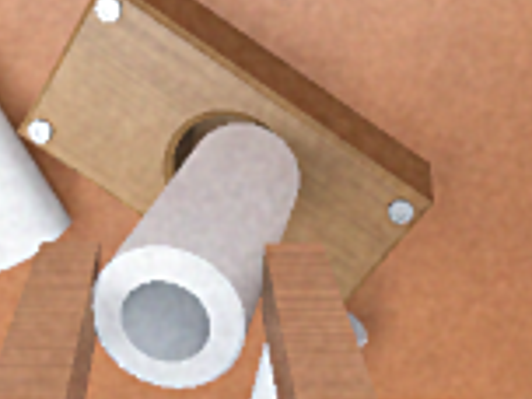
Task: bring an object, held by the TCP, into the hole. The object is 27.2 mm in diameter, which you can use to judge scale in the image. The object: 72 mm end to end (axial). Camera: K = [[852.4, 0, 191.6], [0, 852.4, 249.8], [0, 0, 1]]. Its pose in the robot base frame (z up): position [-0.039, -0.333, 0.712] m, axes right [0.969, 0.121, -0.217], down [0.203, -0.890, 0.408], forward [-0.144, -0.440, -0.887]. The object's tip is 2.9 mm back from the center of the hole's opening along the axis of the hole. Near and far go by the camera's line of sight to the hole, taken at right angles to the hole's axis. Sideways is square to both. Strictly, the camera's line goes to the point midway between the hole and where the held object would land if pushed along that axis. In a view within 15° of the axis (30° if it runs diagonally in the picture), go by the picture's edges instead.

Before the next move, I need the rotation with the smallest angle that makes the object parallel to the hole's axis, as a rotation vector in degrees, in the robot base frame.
[-1, 1, 0]

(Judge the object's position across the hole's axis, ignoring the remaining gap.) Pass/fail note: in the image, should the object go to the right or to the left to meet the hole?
To the left

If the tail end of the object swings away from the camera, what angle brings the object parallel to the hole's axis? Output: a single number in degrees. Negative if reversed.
-1

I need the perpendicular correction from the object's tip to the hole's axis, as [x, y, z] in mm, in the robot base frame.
[-5.0, -0.7, 0.0]

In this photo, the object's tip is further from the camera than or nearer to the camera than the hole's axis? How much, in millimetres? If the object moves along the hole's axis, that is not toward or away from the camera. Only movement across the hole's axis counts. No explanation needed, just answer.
nearer, 2.2 mm

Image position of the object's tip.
(243, 177)

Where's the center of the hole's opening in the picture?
(225, 172)

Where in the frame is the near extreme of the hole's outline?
(250, 124)

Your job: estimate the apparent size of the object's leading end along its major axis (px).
112 px

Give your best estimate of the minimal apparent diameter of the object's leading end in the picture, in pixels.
103 px

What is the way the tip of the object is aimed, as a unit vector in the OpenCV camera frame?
[0.24, -0.41, 0.88]

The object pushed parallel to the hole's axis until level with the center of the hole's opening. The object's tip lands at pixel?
(245, 173)

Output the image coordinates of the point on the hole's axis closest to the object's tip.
(223, 176)

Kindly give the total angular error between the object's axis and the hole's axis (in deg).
1°
